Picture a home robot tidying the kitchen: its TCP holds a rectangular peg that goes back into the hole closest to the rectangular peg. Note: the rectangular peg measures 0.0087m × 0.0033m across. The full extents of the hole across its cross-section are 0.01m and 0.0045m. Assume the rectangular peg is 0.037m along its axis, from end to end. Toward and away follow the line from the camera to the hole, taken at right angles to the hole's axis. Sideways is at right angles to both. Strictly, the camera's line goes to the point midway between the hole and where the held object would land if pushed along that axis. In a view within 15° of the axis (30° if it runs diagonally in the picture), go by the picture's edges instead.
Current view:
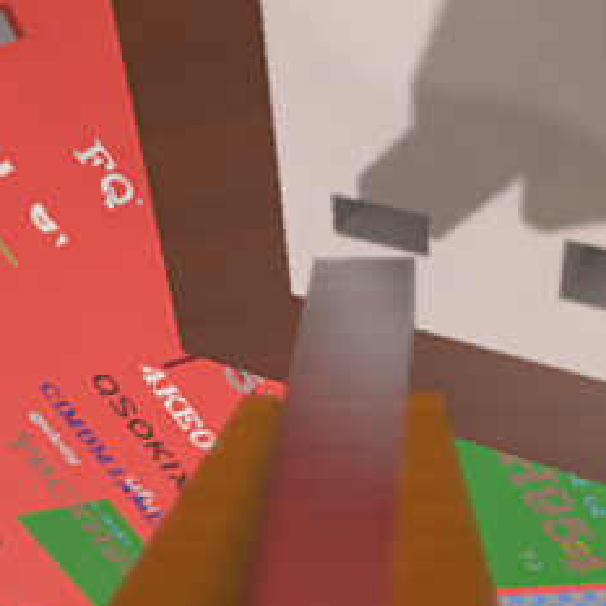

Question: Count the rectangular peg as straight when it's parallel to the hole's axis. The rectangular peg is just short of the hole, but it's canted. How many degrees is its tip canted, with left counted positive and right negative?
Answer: +18.8°

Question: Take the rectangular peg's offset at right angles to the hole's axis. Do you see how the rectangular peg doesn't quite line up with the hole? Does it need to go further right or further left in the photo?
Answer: It needs to go further left.

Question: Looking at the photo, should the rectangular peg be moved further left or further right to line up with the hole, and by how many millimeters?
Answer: Further left, 2 mm

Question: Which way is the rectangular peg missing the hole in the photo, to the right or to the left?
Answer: It's missing it to the right.
